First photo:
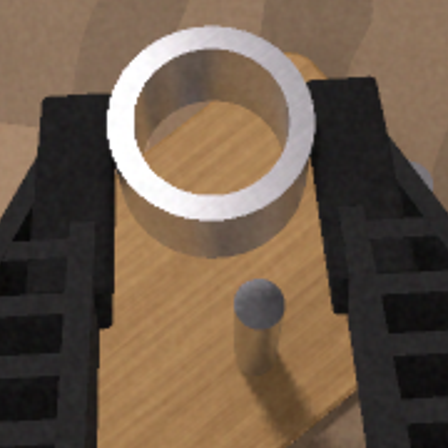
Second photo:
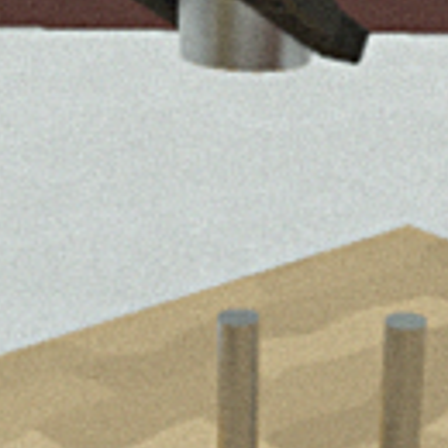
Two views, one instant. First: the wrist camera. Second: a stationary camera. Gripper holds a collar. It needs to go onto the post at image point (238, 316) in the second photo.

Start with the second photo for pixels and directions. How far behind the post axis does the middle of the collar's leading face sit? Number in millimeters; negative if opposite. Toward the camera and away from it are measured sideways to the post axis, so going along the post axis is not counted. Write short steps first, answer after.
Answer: Bottom at (245, 57), post at (238, 316)
Gap along the axis ≈ 49.5 mm
Pushed straight on, it lands at (244, 293)
Its miss has a component of 23.7 px away from the viewer
Scale that way ≈ 1.96 px/mm
Offset = 23.7 / 1.96 = 12.1 mm
So: 12.1

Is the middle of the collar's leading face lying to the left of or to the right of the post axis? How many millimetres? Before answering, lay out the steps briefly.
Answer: Bottom at (245, 57), post at (238, 316)
Gap along the axis ≈ 49.5 mm
Pushed straight on, it lands at (244, 293)
Its miss has a component of 6.6 px to the right
Scale that way ≈ 4.94 px/mm
Offset = 6.6 / 4.94 = 1.3 mm
So: 1.3 mm right
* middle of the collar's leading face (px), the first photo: (212, 167)
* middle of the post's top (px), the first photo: (259, 304)
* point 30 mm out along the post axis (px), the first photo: (262, 267)
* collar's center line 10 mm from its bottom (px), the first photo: (211, 143)
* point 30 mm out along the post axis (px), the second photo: (238, 173)
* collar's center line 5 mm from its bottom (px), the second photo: (246, 31)
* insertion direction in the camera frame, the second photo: [-0.02, 0.91, 0.42]
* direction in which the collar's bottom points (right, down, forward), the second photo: [-0.05, 0.92, 0.39]
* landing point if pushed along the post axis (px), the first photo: (217, 246)

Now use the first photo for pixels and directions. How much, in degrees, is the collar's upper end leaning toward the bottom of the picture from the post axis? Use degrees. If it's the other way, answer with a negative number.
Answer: -2

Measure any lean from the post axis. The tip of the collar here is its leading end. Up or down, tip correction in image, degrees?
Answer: Up 2°
